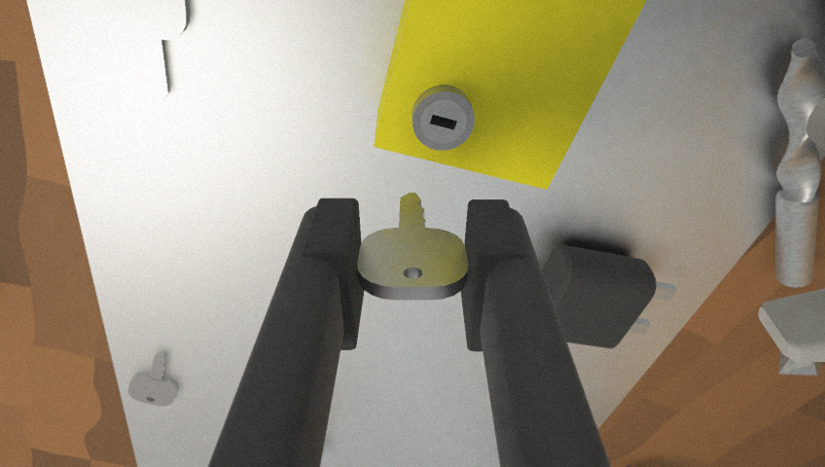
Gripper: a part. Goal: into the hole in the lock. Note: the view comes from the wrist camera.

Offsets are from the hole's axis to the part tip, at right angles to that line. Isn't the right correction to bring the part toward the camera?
Yes
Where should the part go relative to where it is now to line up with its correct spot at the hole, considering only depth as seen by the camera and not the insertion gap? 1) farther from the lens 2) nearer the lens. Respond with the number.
2
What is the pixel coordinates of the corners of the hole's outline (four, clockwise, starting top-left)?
(432, 114), (457, 120), (454, 130), (429, 123)
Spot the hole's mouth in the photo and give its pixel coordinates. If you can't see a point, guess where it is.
(443, 122)
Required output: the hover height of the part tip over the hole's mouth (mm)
10 mm
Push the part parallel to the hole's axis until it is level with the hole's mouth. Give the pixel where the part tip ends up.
(411, 179)
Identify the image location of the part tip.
(412, 196)
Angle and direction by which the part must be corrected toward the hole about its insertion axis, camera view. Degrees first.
15° clockwise
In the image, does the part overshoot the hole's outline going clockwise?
No.
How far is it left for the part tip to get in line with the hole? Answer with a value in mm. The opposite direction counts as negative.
-11
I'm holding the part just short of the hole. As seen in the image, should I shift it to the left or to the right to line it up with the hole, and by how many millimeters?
To the right, 11 mm
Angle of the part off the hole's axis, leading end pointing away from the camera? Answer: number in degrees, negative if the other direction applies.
6
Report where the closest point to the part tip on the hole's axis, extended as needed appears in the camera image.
(446, 137)
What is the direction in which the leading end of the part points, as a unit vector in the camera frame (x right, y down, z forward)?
[0.00, -0.51, 0.86]
